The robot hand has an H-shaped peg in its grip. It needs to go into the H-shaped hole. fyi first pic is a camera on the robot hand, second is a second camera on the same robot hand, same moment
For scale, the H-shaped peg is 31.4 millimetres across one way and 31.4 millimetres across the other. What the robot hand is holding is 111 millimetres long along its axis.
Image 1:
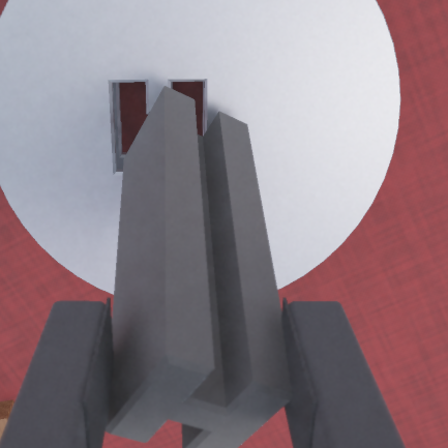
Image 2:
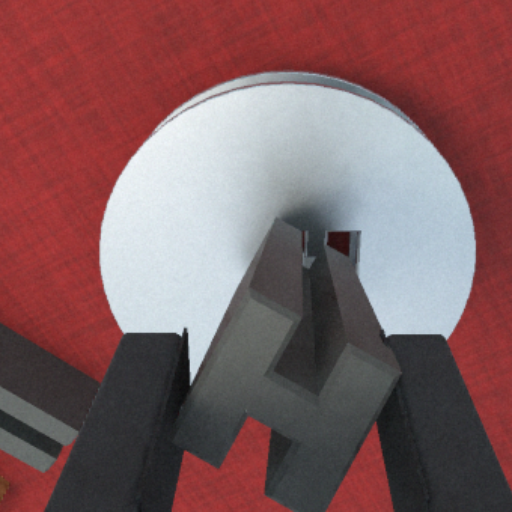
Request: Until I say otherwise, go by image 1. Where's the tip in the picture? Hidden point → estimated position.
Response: (184,139)

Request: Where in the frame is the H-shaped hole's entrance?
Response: (158,128)

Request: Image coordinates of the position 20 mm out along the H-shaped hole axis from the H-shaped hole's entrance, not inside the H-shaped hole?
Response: (156,143)

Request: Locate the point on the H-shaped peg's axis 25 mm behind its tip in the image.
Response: (186,183)

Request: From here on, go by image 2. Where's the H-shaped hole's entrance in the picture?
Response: (315,269)

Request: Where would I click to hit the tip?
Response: (292,273)

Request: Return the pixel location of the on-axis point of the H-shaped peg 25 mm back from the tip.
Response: (291,289)

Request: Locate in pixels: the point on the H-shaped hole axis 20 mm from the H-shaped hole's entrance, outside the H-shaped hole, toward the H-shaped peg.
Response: (318,298)

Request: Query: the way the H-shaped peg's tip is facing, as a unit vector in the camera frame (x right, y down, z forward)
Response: [0.03, 0.00, 1.00]

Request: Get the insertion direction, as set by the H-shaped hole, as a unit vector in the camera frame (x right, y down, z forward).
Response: [0.00, -0.31, 0.95]

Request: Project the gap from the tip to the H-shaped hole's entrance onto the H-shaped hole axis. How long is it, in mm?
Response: 6 mm

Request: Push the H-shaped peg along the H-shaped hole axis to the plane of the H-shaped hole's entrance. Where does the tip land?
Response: (292,264)

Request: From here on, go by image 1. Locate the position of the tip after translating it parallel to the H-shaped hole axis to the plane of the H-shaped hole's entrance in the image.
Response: (184,135)

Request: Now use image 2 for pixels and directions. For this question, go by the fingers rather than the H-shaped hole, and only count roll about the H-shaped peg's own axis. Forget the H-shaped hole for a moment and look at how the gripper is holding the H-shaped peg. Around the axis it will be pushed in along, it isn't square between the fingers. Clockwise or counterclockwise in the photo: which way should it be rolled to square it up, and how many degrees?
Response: counterclockwise, 28 degrees

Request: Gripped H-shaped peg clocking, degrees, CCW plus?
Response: -28°

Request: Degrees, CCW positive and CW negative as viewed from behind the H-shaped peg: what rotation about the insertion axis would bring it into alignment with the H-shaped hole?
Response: 28°

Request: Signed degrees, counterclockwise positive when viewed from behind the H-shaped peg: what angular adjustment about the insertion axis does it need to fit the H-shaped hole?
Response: +28

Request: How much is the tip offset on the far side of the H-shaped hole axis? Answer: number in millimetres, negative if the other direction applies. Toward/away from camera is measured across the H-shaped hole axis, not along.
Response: -3

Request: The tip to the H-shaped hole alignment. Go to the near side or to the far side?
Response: far side

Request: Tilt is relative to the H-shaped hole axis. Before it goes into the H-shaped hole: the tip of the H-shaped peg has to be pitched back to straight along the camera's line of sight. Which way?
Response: Toward the lens

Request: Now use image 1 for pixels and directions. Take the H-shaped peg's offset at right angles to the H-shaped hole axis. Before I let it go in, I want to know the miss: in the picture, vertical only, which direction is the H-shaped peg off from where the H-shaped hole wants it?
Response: Down

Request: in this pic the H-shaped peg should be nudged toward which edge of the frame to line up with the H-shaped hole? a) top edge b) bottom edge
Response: a

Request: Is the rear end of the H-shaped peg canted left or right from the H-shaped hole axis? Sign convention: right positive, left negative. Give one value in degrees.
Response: 2
